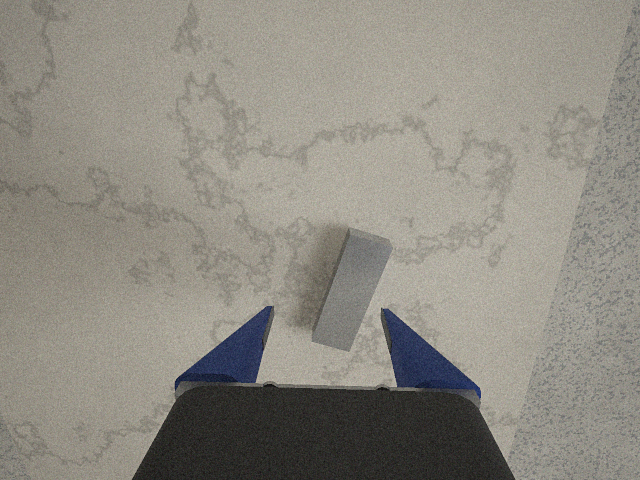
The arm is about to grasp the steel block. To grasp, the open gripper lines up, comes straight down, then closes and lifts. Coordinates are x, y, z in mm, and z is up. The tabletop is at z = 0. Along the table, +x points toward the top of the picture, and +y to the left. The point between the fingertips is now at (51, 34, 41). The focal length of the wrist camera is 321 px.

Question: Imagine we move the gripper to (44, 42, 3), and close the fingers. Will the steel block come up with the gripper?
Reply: No

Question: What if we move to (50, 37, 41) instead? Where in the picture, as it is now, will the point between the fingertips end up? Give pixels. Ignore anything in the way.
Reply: (321, 312)

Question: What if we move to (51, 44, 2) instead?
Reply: (313, 277)

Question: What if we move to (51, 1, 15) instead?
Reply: (384, 287)

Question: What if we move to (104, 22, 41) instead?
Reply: (355, 211)
